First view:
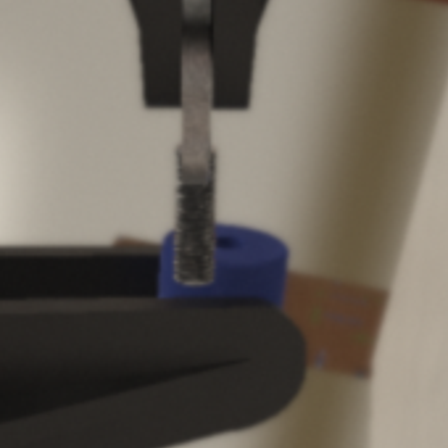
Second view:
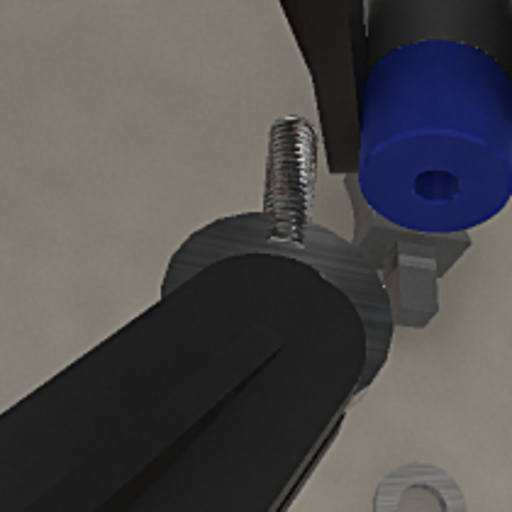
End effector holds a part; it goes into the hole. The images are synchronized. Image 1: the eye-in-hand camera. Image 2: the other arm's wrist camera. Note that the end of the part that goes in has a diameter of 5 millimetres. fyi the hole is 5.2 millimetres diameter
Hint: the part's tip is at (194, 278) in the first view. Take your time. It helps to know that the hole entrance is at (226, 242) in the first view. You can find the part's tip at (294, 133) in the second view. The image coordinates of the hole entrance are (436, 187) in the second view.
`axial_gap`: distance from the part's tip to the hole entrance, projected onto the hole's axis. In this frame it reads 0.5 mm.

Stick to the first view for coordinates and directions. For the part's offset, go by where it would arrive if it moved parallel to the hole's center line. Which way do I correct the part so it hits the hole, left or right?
right
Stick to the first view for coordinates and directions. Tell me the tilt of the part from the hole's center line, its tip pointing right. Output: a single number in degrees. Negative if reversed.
3
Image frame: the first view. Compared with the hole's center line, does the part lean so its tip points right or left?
Right
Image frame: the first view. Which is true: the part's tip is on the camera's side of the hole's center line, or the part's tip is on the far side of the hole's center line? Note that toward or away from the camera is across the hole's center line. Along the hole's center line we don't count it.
Camera's side
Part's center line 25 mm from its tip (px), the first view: (197, 50)
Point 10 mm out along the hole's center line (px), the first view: (233, 164)
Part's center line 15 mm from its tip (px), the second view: (283, 254)
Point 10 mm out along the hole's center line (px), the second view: (433, 266)
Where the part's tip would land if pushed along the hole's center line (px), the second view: (294, 129)
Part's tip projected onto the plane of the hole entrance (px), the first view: (193, 282)
